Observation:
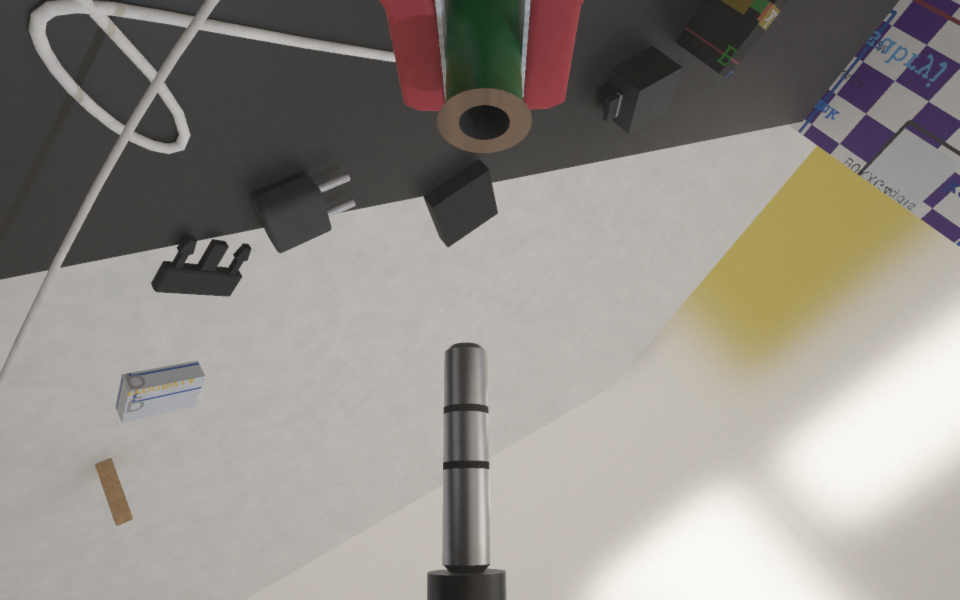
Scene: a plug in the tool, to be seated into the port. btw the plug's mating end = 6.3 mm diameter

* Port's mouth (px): [484, 122]
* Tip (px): [465, 346]
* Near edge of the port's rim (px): [484, 104]
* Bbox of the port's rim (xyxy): [458, 104, 509, 139]
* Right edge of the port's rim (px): [510, 122]
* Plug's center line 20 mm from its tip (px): [466, 489]
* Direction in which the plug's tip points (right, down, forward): [-0.01, -0.93, 0.37]
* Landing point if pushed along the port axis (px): [466, 205]
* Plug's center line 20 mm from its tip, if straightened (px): [465, 489]
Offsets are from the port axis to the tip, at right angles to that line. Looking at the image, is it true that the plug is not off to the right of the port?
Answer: Yes
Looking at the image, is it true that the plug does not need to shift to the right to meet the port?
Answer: No
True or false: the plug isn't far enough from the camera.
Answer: False
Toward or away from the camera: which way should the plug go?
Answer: Toward the camera
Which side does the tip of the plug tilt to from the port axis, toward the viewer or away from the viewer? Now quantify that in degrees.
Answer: 1° toward
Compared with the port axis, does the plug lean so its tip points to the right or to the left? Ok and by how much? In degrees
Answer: 0°
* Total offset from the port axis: 20.2 mm
